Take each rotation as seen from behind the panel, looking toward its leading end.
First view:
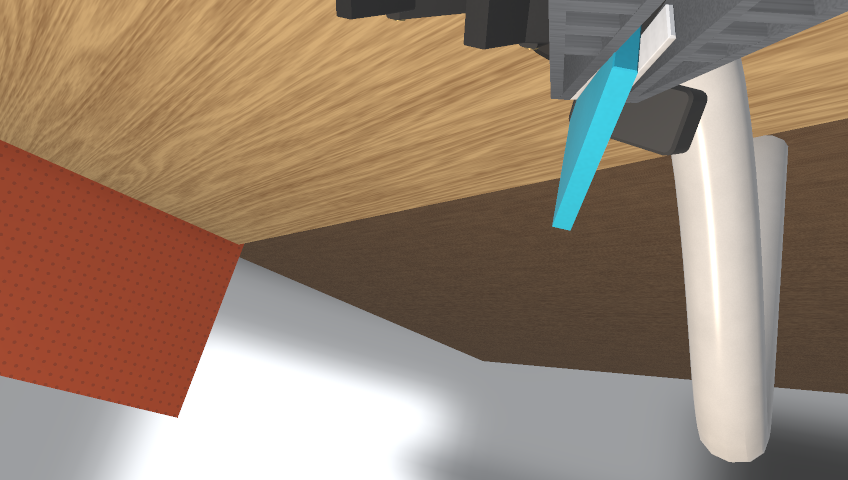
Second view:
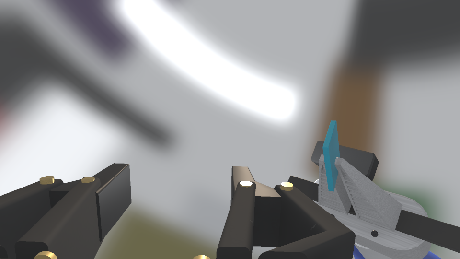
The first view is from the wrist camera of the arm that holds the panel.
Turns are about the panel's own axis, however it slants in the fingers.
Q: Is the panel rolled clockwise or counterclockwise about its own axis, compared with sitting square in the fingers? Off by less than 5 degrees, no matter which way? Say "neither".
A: clockwise
